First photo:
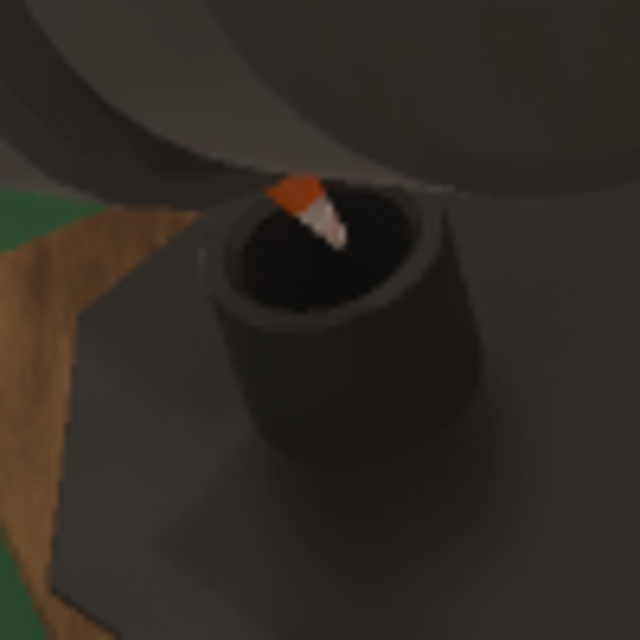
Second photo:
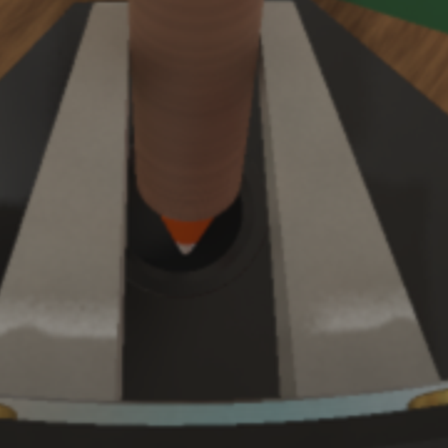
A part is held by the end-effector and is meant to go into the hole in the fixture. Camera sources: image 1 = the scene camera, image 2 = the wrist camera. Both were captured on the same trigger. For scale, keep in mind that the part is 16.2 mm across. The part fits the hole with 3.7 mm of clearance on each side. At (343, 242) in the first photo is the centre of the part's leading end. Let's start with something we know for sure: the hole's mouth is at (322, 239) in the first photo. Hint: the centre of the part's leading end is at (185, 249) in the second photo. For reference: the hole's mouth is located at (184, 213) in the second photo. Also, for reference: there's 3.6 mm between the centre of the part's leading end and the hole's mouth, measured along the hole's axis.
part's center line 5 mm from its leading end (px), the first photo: (318, 214)
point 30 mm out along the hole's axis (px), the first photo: (268, 65)
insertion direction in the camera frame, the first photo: [0.27, 0.61, 0.74]
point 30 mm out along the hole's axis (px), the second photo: (227, 225)
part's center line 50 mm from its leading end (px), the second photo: (191, 103)
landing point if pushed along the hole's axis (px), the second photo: (181, 247)
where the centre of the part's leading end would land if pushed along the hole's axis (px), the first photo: (349, 262)
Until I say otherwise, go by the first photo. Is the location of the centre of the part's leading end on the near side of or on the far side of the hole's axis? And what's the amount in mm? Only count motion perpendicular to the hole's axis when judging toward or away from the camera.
near side, 6.1 mm
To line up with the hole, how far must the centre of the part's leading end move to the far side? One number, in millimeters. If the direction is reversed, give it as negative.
6.1
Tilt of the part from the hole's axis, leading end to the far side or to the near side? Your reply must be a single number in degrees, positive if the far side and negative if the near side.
-24
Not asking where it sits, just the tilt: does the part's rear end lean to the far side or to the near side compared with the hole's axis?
far side
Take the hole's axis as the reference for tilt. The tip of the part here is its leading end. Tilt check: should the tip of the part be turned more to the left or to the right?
left
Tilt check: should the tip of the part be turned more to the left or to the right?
left
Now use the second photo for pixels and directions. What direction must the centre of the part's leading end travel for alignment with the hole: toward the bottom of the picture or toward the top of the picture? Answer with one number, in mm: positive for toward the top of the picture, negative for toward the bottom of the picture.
6.6
